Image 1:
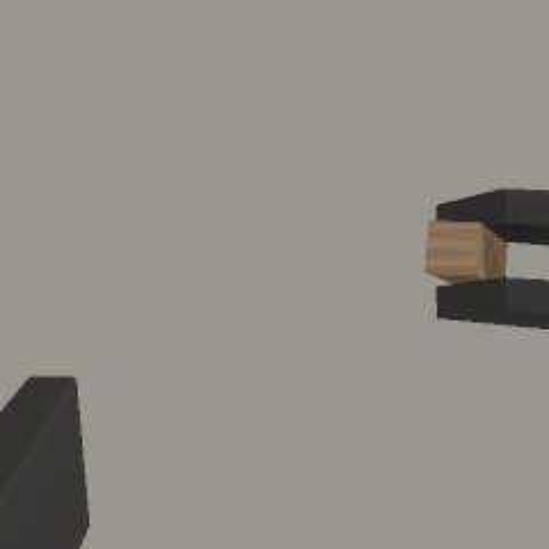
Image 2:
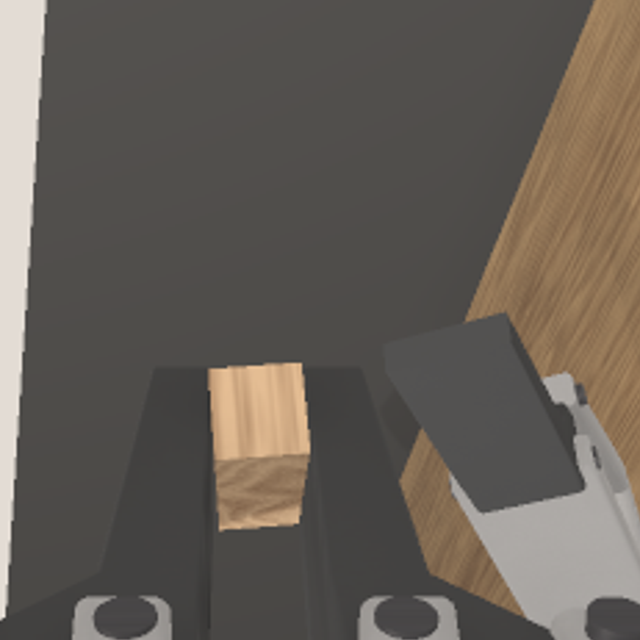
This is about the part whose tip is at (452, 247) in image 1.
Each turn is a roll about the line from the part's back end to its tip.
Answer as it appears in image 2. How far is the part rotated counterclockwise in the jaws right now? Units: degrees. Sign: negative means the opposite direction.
+4.5

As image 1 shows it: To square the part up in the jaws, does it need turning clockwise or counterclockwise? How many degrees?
4.5 degrees counterclockwise
